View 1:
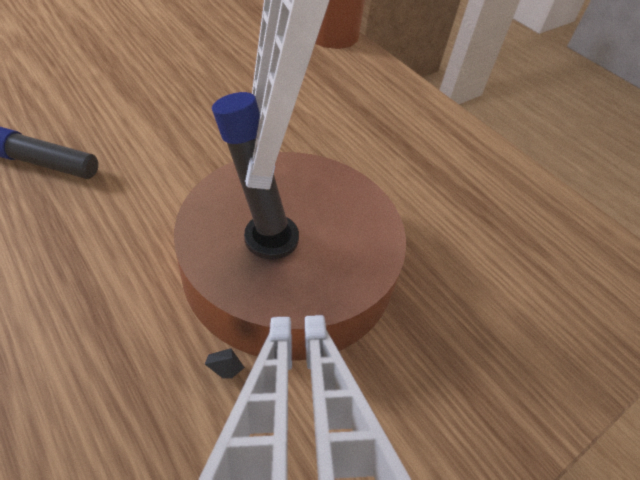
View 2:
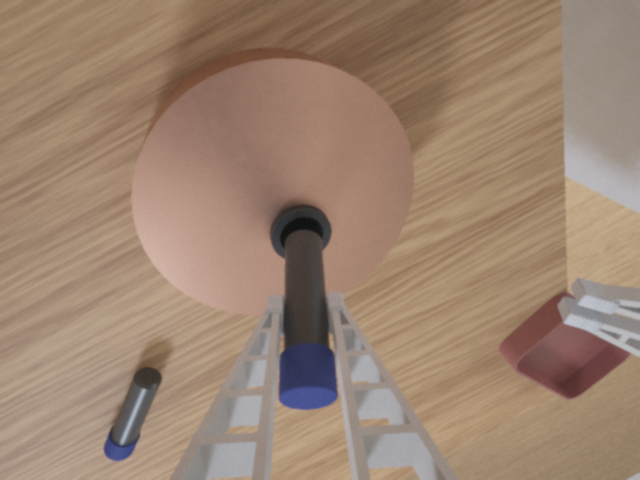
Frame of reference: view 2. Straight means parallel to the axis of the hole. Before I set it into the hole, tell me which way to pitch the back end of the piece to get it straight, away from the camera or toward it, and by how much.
Toward the camera by 9°
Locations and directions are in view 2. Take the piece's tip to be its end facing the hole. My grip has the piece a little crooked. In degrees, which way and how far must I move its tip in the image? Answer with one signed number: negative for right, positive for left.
16°
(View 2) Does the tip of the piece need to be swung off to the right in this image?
No.
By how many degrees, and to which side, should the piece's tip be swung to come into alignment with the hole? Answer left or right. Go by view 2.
16 degrees, left
